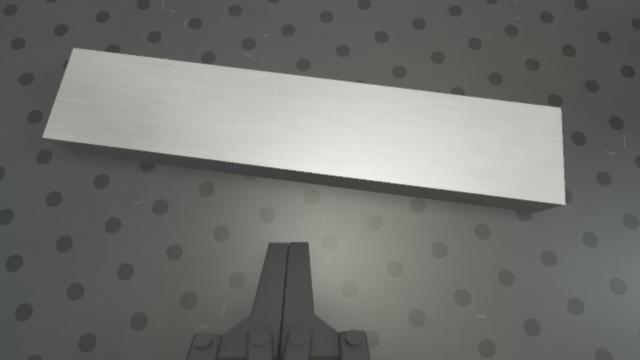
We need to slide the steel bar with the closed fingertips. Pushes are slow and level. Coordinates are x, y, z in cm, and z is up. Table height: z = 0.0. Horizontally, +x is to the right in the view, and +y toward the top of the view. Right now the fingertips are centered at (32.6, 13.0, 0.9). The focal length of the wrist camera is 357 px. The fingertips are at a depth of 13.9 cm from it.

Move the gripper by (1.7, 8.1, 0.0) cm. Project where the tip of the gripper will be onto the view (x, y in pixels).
(332, 70)

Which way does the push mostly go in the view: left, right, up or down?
up

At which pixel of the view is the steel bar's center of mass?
(307, 131)

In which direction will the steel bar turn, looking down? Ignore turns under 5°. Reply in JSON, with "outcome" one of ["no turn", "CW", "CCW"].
{"outcome": "CCW"}
